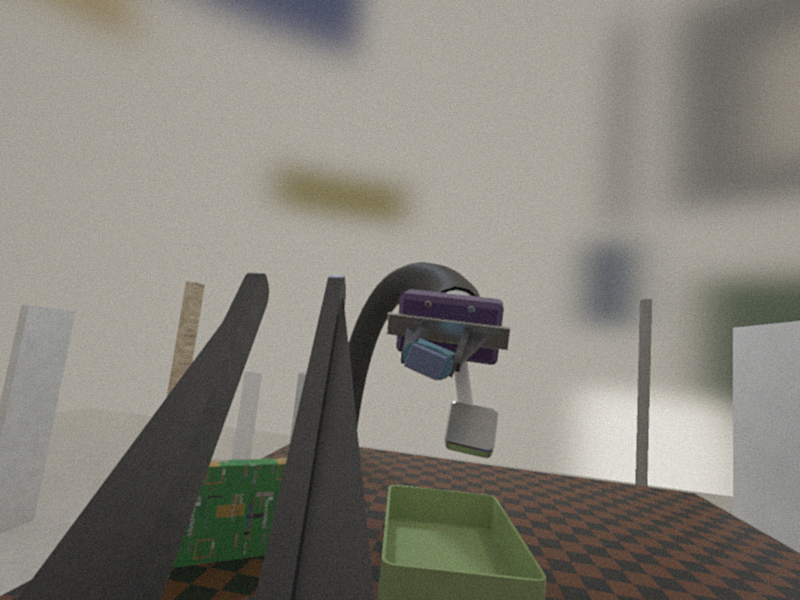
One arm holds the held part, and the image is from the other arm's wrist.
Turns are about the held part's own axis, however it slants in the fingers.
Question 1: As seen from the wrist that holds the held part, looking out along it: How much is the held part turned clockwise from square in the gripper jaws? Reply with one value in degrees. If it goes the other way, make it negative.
-15.2
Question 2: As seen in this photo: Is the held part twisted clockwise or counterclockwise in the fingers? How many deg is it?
15.2 deg clockwise
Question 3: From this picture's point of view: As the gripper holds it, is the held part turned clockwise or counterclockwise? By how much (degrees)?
15.2 deg clockwise
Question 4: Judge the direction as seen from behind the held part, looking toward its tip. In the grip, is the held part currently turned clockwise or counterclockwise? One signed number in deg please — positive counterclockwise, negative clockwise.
15.2
